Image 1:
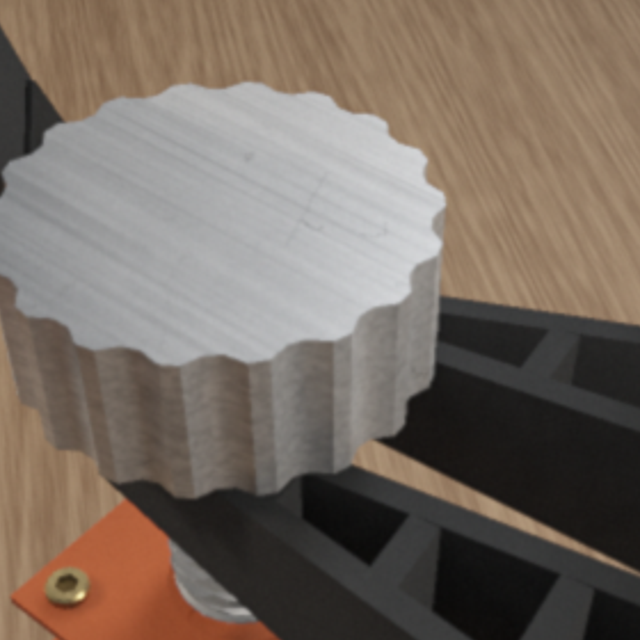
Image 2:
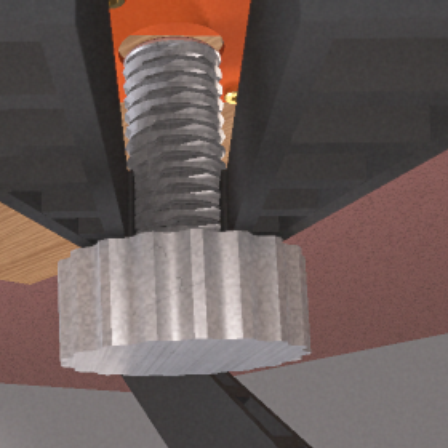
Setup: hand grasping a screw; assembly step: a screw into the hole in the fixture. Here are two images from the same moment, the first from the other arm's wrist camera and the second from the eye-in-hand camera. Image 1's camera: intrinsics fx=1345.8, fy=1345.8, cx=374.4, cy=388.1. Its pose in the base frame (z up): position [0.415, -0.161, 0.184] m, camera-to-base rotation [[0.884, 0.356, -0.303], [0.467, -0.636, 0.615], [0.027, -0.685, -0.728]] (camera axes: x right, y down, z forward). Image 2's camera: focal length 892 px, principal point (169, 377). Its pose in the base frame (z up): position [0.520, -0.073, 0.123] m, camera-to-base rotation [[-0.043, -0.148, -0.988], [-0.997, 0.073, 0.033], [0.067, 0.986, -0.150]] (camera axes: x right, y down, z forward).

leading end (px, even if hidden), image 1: (245, 567)
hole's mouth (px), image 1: (247, 575)
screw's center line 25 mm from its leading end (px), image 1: (235, 442)
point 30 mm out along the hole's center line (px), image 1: (236, 430)
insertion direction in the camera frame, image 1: [-0.03, 0.68, 0.73]
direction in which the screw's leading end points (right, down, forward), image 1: [-0.02, 0.71, 0.70]
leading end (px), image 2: (171, 58)
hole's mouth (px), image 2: (171, 51)
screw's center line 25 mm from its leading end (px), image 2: (176, 178)
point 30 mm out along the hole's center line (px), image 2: (181, 193)
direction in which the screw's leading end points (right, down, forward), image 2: [-0.04, -0.99, 0.13]
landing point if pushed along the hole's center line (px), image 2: (171, 51)
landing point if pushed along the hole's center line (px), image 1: (246, 574)

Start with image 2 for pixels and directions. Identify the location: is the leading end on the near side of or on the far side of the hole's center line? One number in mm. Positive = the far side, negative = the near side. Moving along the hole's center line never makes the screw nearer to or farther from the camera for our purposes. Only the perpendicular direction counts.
0.2

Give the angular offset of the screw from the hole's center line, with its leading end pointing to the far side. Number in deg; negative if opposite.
-1.4

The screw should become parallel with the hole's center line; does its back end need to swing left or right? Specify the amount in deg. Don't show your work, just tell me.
right, 1.5 degrees
